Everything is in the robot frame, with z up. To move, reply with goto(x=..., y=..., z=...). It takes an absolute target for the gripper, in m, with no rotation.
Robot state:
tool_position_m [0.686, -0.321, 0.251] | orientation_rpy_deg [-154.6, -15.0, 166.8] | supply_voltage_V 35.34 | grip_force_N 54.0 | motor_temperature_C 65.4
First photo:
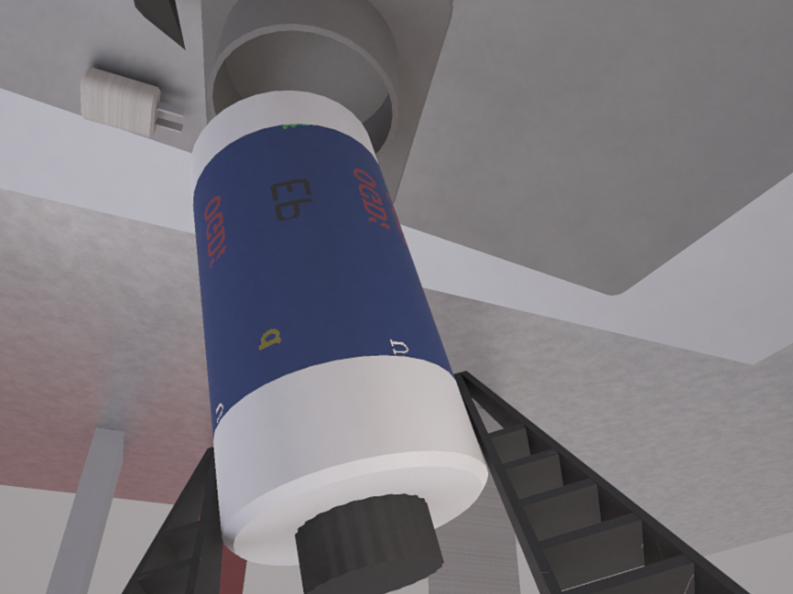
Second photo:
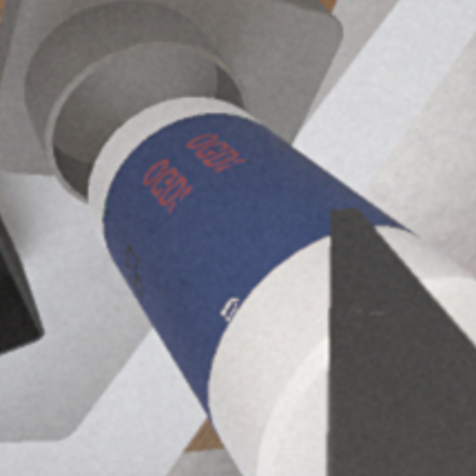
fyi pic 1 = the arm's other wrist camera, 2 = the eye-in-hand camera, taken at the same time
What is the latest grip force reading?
54.0 N
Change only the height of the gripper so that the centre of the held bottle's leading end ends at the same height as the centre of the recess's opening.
goto(x=0.686, y=-0.321, z=0.229)
